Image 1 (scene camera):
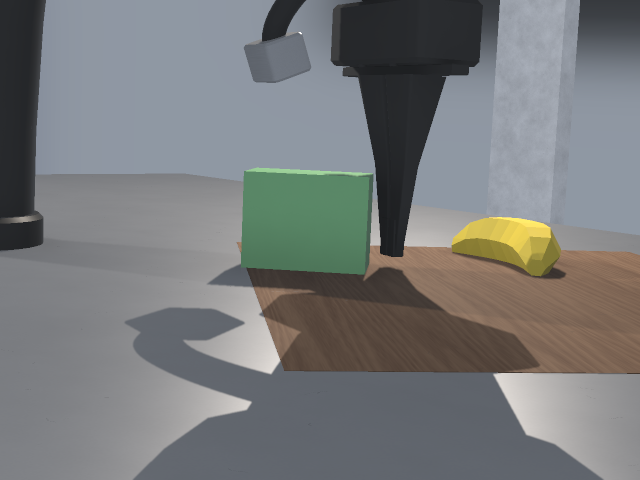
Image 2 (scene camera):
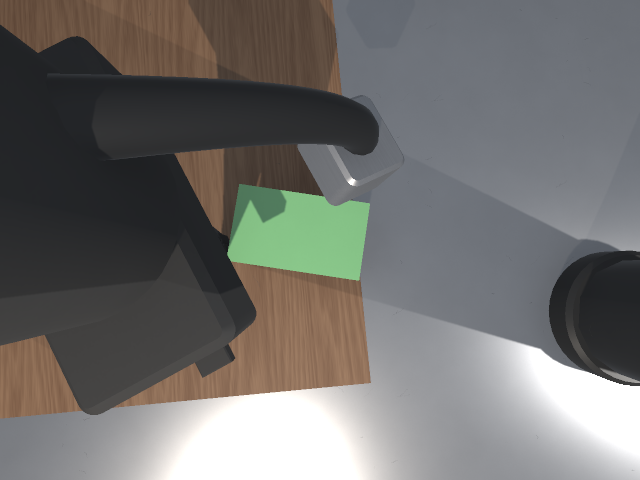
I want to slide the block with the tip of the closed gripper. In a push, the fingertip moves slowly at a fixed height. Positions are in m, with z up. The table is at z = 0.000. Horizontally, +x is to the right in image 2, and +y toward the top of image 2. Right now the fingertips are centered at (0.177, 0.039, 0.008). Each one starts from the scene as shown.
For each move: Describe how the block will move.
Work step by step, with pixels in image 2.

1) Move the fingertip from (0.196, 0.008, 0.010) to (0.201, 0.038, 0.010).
Center of mass: (301, 236)
Path: (252, 291) to (259, 249)
Looking along the push, its line passes 0.029 m left of the center of mass.
Pushing on the left turns it clockwise.
Answer: It slides, and turns clockwise by about 25° (seen from above).

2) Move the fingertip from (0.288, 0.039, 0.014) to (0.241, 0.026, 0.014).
Center of mass: (301, 236)
Path: (385, 247) to (316, 266)
Looking along the push, its line passes 0.022 m left of the center of mass.
Pushing on the left turns it clockwise.
Answer: It slides, and turns clockwise by about 15° (seen from above).

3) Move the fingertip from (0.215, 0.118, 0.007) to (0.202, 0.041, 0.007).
Center of mass: (301, 236)
Path: (281, 139) to (262, 244)
Looking along the push, its line passes 0.028 m right of the center of mass.
Pushing on the right turns it counterclockwise.
Answer: It slides, and turns counterclockwise by about 50° (seen from above).
